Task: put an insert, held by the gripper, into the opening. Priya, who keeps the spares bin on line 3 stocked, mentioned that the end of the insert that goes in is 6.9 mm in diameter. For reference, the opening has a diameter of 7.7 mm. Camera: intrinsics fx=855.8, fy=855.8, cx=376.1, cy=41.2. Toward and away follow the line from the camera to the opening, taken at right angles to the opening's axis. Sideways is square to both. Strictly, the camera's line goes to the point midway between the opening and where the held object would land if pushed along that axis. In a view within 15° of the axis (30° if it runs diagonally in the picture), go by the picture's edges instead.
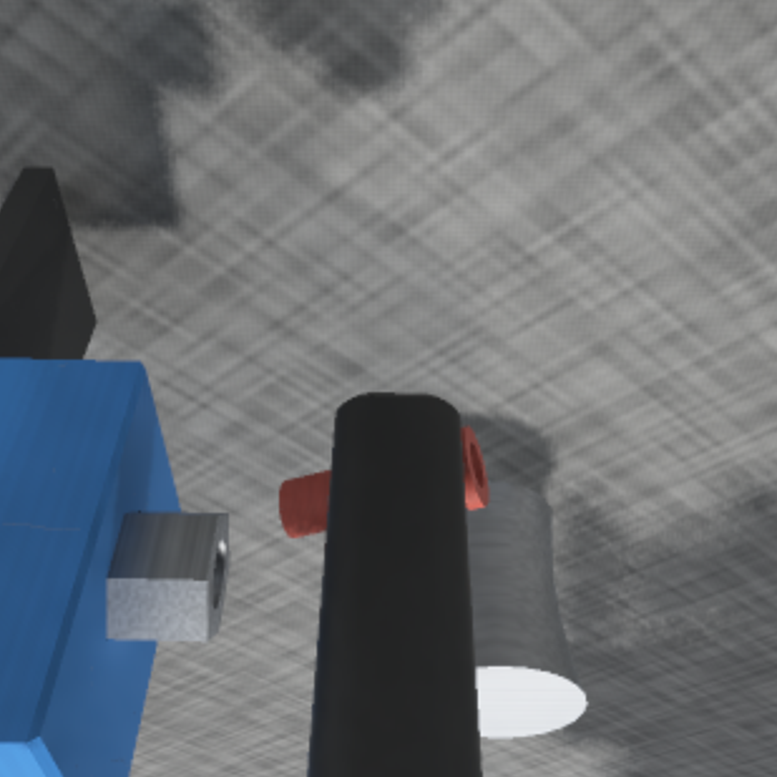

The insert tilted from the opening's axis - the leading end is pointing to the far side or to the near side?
Far side
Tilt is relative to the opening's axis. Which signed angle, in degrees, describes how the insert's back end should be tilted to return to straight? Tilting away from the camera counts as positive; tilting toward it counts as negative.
+18°
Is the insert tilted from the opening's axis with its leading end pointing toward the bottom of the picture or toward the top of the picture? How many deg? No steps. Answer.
Down, 11°
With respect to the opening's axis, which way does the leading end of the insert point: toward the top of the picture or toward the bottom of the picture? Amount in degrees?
Down, 11°
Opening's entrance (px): (218, 573)
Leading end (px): (289, 508)
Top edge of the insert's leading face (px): (287, 480)
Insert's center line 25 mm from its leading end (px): (470, 466)
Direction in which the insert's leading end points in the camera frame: [-0.93, 0.32, 0.19]
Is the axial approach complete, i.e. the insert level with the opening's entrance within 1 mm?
No
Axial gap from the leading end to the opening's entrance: 8.9 mm
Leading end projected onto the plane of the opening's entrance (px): (222, 507)
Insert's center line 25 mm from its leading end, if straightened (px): (480, 513)
